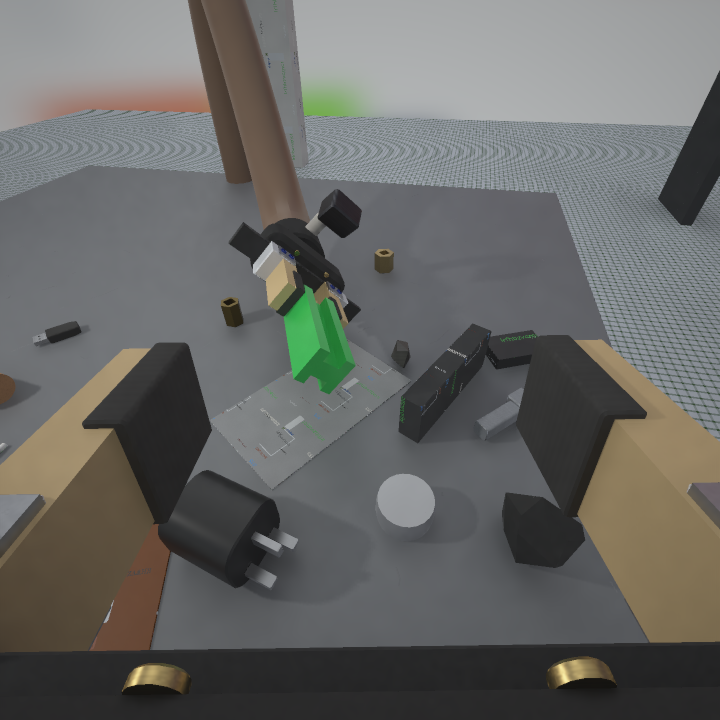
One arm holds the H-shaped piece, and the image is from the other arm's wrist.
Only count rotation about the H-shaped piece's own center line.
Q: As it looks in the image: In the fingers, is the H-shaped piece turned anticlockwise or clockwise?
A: Anticlockwise
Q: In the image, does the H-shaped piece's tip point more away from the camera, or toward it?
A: Toward
